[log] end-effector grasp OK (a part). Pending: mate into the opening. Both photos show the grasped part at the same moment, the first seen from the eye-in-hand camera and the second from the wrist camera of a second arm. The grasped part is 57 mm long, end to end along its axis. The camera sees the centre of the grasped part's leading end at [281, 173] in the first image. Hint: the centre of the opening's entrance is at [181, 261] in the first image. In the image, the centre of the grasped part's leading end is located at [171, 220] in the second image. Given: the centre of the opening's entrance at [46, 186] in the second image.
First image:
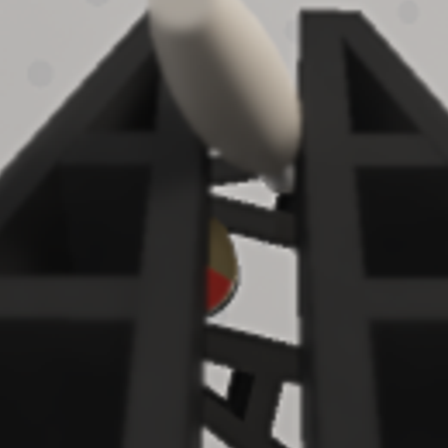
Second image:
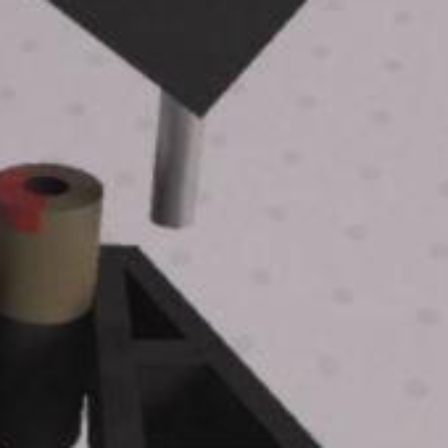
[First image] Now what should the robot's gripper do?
Swing the part's tail end 5° right, pivoting on its tip. Move the part 8.6 mm left and 7.6 mm down in the image. Then slide it straight in.
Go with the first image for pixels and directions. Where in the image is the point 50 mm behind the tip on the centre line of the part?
[205, 36]
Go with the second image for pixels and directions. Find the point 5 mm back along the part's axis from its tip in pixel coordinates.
[178, 156]
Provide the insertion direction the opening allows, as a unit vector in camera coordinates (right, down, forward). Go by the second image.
[-0.05, 0.81, 0.58]
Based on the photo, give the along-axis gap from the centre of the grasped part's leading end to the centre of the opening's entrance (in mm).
0.5 mm
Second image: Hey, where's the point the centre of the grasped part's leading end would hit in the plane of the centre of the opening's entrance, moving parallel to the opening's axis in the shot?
[170, 226]
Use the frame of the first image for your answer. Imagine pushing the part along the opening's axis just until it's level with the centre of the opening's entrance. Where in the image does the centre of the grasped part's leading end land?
[281, 174]
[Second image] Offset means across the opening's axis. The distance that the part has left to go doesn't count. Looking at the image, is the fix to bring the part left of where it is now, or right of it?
The fix is to bring it left.
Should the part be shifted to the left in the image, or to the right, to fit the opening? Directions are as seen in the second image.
It should be shifted to the left.
